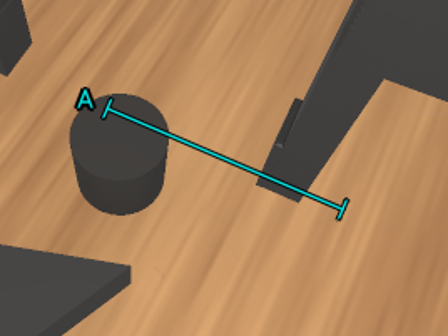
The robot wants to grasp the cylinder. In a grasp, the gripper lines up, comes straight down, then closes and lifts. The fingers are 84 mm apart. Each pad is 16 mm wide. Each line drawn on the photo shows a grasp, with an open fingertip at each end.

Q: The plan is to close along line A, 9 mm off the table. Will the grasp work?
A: No.
